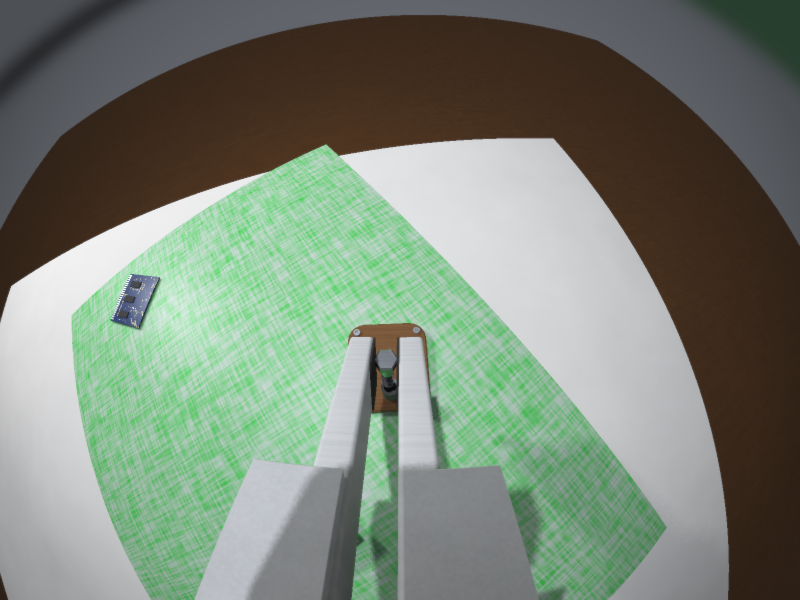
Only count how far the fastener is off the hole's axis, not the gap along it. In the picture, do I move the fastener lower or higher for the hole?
Move it higher in the picture.
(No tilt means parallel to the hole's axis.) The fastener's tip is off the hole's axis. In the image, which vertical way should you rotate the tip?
Up
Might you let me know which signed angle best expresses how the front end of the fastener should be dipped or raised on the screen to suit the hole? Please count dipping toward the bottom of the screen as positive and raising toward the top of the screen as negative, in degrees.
-6°
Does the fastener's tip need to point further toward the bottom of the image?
No
